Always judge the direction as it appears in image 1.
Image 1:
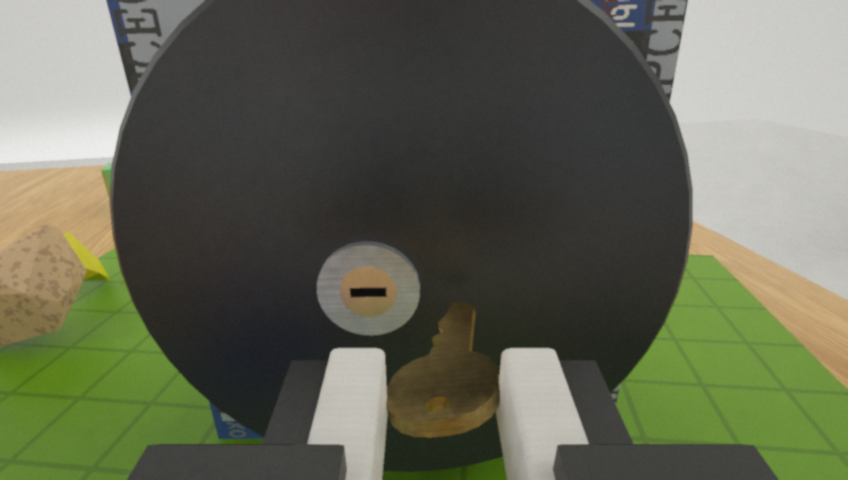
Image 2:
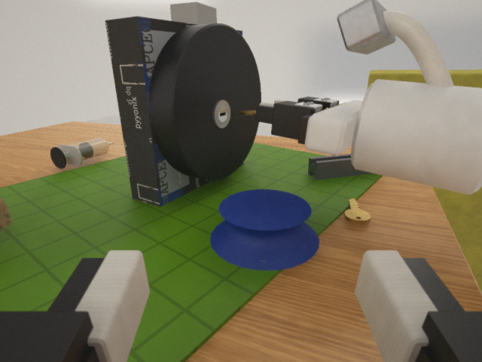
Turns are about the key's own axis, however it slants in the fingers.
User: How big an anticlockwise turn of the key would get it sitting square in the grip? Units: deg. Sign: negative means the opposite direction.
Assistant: -12.7
